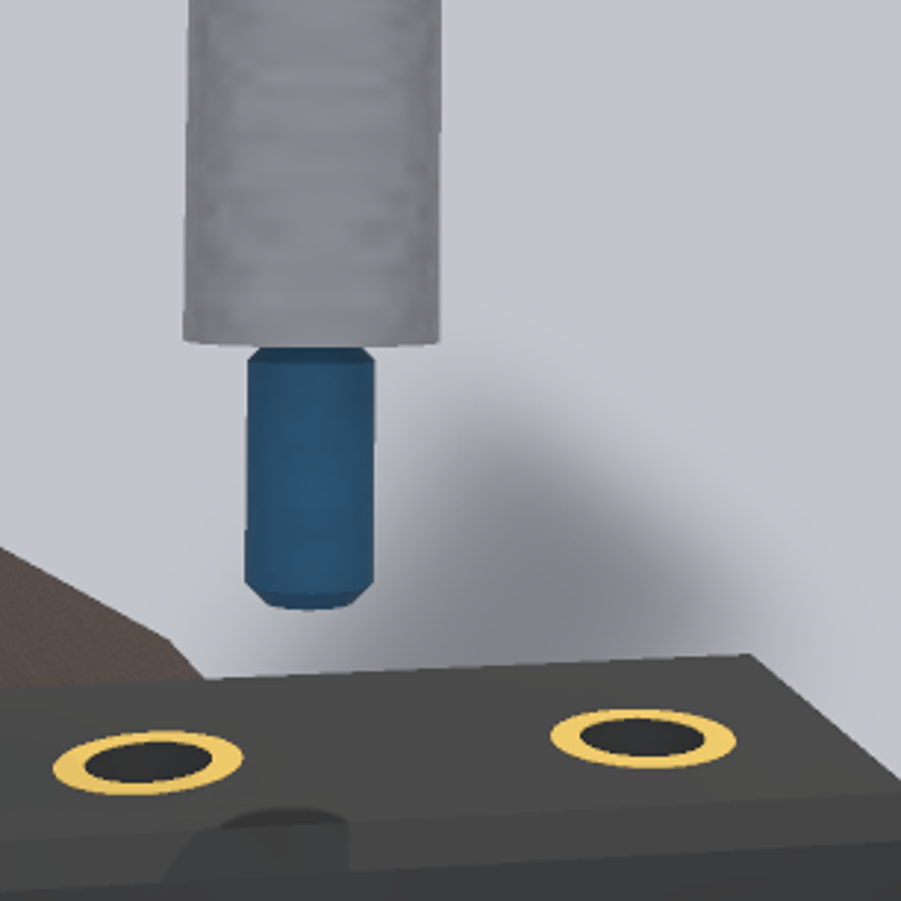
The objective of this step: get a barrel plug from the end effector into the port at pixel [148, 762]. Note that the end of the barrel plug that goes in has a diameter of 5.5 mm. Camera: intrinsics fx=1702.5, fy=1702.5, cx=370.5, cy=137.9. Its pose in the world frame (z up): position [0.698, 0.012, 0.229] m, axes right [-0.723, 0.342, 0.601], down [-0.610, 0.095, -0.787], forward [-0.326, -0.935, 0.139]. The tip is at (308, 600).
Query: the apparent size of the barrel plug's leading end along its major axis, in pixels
90 px
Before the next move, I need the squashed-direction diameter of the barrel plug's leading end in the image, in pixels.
18 px
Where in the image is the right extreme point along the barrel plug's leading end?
(353, 600)
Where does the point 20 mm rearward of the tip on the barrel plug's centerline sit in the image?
(313, 132)
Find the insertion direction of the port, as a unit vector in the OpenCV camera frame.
[0.02, 1.00, -0.03]
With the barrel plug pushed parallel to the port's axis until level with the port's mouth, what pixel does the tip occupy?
(312, 795)
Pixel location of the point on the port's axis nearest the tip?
(145, 580)
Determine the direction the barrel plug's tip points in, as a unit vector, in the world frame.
[-0.58, 0.16, -0.80]
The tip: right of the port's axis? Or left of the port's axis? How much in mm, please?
right, 7.1 mm
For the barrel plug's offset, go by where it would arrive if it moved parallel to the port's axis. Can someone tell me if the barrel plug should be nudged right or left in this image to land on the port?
It should be nudged left.
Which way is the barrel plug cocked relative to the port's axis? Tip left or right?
left
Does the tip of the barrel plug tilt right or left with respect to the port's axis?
left
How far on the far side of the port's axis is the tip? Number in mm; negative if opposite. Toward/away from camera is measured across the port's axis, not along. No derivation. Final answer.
-5.3
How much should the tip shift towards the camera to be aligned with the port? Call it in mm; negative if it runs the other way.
-5.3
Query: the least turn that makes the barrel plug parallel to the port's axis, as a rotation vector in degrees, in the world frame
[-1, 2, 1]
